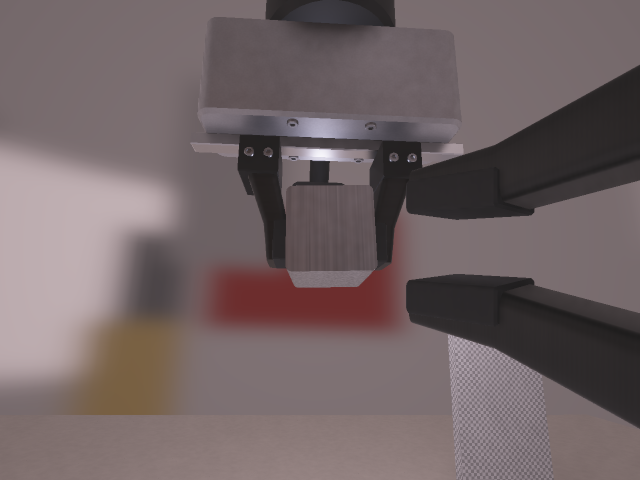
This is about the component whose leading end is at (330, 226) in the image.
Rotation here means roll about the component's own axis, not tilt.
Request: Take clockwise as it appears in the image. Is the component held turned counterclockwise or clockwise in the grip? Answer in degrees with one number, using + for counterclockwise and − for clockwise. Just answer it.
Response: 2
